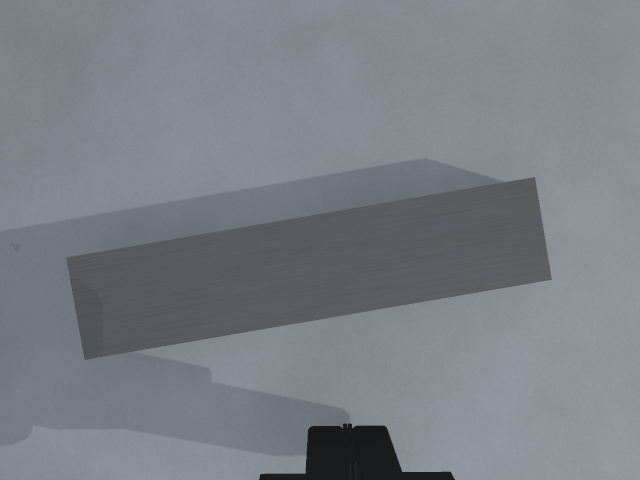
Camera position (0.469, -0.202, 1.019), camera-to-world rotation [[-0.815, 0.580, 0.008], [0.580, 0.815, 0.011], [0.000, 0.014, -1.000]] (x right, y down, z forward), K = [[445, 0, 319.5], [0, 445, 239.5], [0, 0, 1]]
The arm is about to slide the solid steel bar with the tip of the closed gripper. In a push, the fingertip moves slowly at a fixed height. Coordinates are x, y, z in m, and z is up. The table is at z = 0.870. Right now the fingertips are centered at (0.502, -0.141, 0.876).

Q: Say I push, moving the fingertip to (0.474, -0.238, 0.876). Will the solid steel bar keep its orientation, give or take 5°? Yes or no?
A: No

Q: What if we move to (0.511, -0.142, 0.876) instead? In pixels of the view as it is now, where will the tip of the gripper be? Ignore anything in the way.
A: (323, 460)

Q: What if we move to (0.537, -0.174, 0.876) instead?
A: (200, 427)
